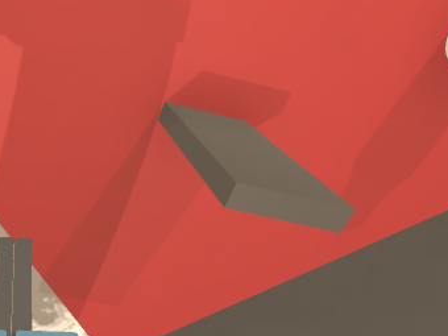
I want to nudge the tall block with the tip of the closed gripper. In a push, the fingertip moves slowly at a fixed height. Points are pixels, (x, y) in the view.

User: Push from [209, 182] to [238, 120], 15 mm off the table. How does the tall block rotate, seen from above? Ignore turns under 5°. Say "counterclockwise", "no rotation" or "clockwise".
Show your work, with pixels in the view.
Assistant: In the view, it goes mostly up.
The center of mass is at [236, 155]. Projected to the push's height, it's at [209, 128].
The push's line passes right of the center of mass.
Pushing up, right of the center of mass, turns it counterclockwise.
Answer: counterclockwise
